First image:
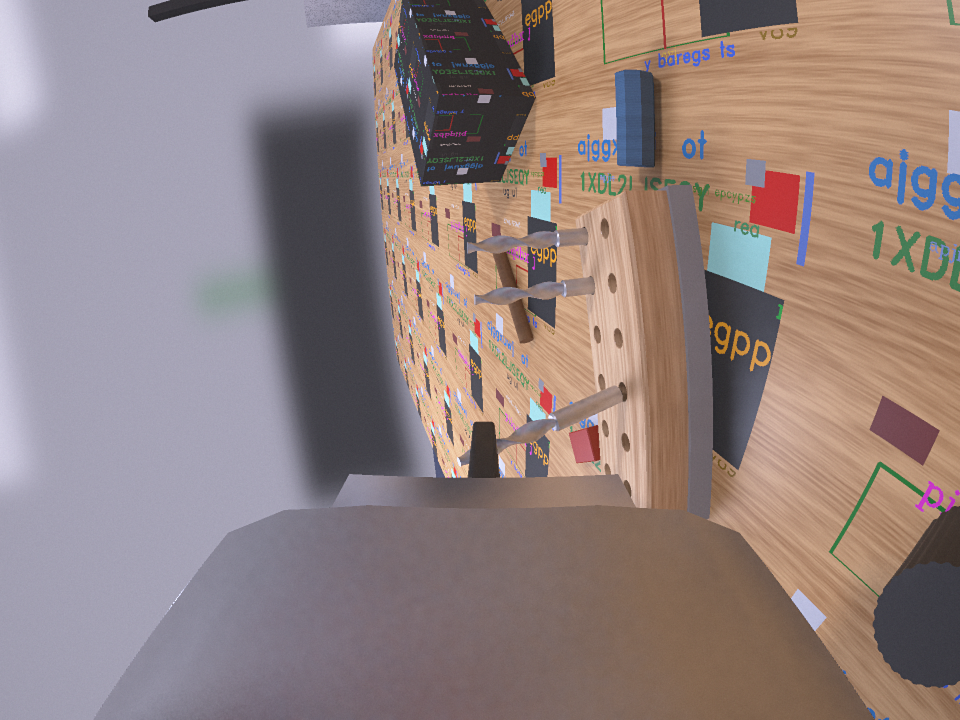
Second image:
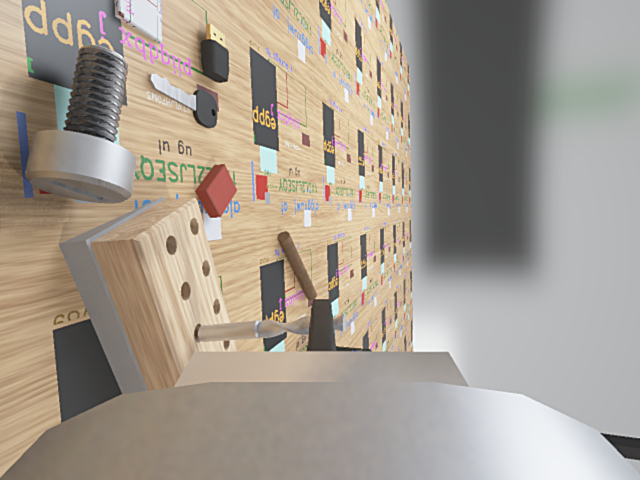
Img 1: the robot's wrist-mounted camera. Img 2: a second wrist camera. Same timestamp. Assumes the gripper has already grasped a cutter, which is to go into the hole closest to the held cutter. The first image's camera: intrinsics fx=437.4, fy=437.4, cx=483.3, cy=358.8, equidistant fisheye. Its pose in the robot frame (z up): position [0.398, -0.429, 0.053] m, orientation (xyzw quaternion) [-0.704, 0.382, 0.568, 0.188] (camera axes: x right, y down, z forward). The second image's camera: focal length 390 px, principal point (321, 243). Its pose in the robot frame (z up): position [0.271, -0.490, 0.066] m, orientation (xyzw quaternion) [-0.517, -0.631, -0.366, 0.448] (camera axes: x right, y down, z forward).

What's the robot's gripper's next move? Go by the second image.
Swing the cutter's rear end 2.2 degrees down in the image and 13.4 degrees farther from the camera, pivoting on its leading end. Shift the cutter 0.6 mm farther from the camera. Then guide it straight in.
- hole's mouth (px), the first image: (622, 391)
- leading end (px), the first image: (618, 393)
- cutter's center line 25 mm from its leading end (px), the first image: (565, 417)
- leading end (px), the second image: (202, 333)
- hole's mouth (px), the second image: (198, 333)
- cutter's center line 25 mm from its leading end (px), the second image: (249, 329)
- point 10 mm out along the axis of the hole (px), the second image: (219, 332)
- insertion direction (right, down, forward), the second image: [-0.98, 0.07, 0.18]
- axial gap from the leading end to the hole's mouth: 2.1 mm
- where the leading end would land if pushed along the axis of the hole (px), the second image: (198, 333)
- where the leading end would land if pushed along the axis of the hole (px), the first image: (623, 392)
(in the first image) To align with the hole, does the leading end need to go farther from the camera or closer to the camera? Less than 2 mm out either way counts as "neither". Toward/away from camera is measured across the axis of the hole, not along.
neither
